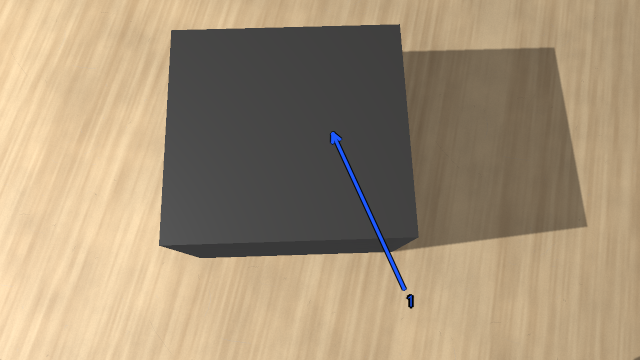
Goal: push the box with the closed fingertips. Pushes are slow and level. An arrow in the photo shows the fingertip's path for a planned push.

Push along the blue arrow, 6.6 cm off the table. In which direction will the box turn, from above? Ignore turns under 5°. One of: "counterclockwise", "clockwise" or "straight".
counterclockwise
